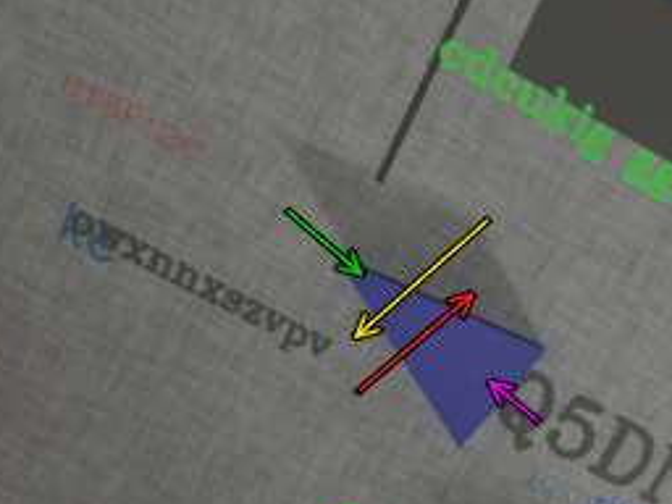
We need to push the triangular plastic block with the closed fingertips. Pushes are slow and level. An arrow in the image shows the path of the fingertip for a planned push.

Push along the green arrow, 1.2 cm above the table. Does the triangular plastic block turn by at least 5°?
No.
